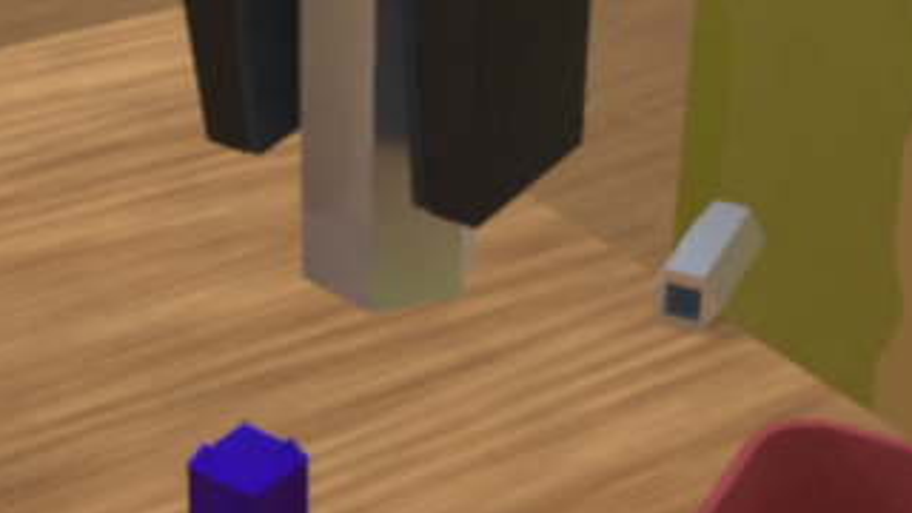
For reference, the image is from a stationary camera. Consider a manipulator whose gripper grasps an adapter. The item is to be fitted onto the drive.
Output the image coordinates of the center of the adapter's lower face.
(389, 265)

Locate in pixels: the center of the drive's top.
(247, 443)

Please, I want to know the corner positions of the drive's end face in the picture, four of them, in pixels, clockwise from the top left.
(195, 447), (243, 414), (299, 440), (252, 475)

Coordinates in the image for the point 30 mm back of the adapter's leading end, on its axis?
(394, 26)

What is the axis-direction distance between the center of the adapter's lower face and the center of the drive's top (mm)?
9 mm

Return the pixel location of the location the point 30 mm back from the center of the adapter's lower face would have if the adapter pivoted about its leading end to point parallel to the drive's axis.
(394, 18)

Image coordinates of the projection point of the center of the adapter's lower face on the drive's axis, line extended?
(246, 371)

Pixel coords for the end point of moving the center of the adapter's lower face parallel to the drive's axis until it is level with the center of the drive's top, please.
(387, 333)

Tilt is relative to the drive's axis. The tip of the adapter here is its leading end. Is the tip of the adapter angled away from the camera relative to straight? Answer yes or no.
yes

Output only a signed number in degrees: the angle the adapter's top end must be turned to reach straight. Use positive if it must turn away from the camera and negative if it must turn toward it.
4

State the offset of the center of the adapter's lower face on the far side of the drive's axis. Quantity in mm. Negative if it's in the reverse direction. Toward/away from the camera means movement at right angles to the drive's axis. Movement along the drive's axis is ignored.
22

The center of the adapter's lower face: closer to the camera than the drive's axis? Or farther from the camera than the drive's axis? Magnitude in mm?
Farther, 22 mm

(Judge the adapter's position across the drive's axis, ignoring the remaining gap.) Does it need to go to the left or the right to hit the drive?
left

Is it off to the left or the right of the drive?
right

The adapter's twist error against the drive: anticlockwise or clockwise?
The twist error is anticlockwise.
